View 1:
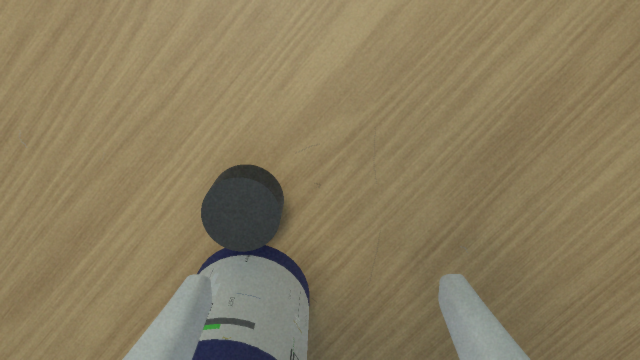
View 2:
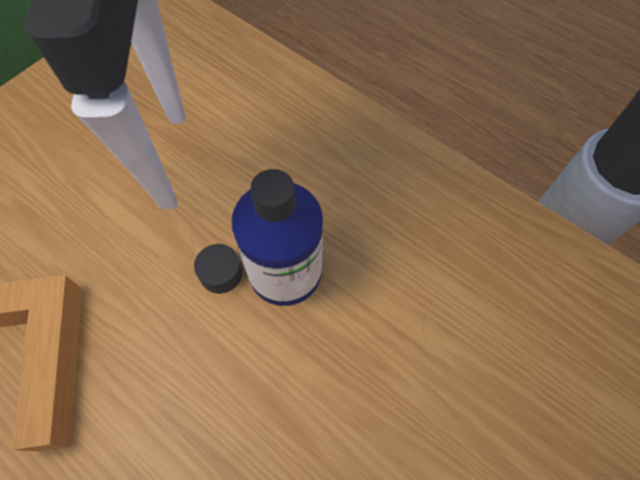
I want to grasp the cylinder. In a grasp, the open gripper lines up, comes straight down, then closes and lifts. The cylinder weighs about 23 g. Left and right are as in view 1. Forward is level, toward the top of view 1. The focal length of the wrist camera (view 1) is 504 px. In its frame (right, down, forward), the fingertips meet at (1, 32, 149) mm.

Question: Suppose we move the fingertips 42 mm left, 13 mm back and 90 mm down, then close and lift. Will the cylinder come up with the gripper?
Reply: No

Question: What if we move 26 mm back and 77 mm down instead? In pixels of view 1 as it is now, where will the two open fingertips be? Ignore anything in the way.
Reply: (251, 253) and (398, 252)

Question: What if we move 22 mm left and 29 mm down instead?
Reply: (165, 247) and (357, 247)
